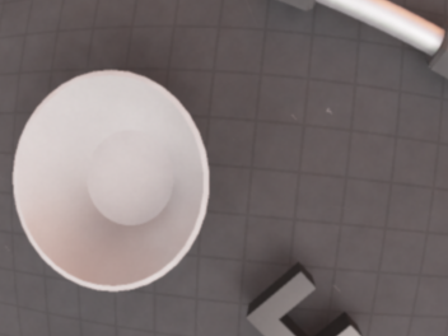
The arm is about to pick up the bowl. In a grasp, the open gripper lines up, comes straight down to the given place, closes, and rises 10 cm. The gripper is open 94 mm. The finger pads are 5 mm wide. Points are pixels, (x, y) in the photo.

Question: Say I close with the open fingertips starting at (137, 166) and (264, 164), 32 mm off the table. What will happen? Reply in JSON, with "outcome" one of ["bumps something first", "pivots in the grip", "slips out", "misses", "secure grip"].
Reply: {"outcome": "pivots in the grip"}
